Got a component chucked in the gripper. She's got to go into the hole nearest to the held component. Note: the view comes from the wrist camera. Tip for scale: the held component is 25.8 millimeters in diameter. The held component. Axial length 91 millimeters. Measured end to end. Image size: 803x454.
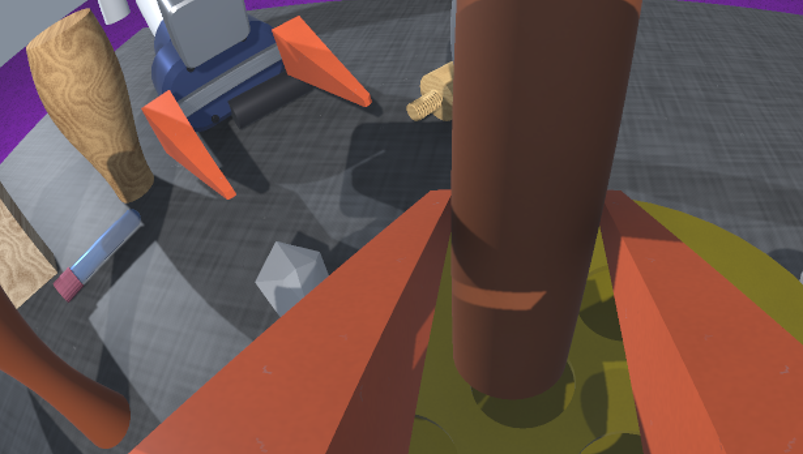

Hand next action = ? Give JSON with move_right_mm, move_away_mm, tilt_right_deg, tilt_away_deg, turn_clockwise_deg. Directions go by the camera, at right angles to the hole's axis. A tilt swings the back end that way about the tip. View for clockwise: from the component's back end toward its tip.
{"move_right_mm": 3.0, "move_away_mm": -0.4, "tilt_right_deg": -6, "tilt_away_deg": -11, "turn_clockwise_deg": 0}
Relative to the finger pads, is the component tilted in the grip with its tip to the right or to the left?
Left
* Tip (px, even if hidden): (509, 357)
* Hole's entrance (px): (522, 379)
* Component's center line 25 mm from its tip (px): (518, 280)
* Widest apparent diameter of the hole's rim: 105 px
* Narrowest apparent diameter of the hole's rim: 93 px
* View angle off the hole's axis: 23 degrees
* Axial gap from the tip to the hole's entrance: 12.8 mm
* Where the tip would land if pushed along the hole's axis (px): (510, 379)
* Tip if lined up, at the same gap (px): (522, 358)
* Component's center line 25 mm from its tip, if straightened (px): (505, 299)
